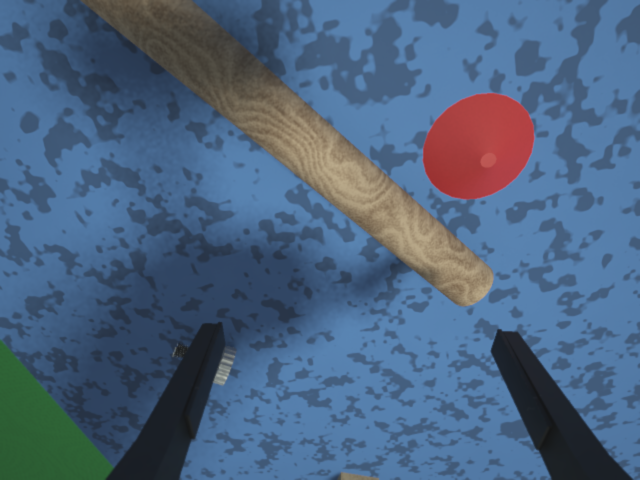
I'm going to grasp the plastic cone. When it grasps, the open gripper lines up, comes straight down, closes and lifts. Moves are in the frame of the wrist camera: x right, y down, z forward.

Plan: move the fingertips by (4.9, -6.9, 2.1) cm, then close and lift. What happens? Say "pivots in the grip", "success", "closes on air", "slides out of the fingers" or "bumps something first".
slides out of the fingers
